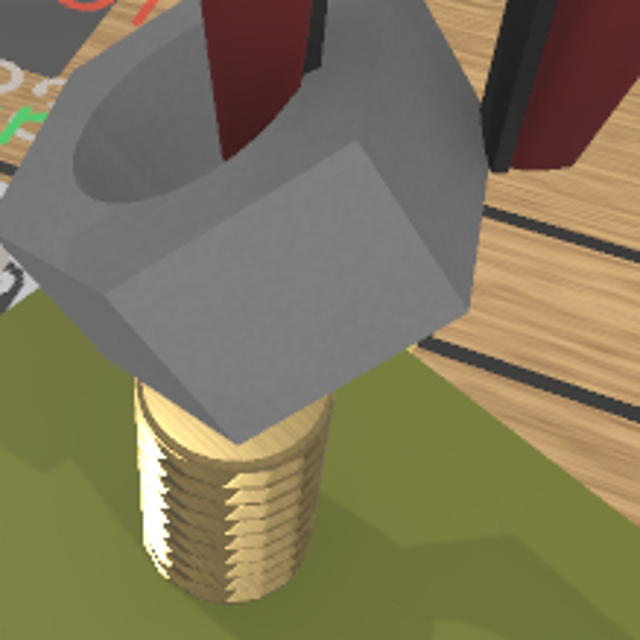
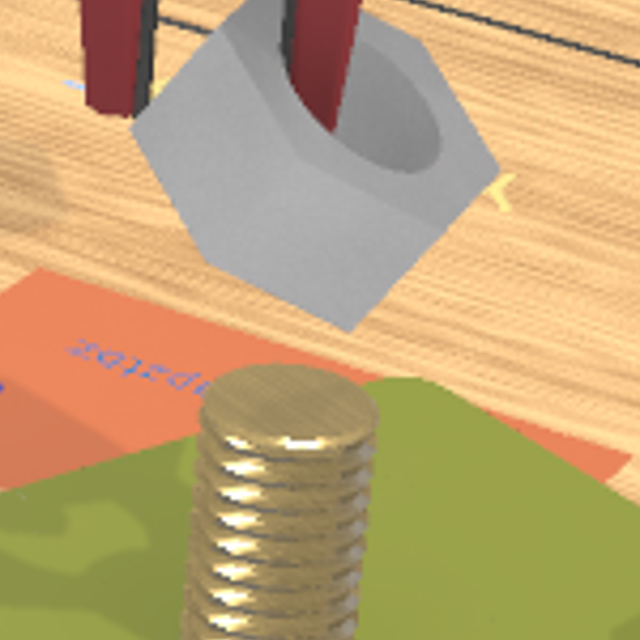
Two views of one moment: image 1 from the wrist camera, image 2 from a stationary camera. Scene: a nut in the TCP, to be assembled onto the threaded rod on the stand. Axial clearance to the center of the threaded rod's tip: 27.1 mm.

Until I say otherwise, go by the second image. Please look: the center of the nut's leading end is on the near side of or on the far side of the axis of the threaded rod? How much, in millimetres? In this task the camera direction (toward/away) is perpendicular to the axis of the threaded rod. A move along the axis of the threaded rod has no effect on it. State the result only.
Far side, 3.3 mm
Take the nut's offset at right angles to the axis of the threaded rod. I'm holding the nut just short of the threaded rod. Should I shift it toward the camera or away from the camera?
I should shift it toward the camera.
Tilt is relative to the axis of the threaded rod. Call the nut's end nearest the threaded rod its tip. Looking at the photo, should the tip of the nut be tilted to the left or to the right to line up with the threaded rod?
To the right.
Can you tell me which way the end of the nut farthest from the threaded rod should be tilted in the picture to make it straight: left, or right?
Left
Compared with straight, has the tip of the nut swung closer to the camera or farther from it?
farther
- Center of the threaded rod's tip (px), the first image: x=234, y=375
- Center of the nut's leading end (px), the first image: x=297, y=248
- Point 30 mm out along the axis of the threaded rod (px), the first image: x=242, y=204
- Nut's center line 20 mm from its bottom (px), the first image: x=190, y=102
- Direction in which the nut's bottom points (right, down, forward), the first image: [0.52, 0.71, 0.47]
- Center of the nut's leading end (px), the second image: x=269, y=200
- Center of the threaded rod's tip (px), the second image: x=290, y=401
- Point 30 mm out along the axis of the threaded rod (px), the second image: x=310, y=194
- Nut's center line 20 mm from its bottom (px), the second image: x=360, y=100
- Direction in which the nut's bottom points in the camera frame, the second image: [-0.58, 0.64, 0.51]
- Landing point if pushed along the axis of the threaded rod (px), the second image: x=252, y=386
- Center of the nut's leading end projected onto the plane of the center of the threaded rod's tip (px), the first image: x=281, y=398
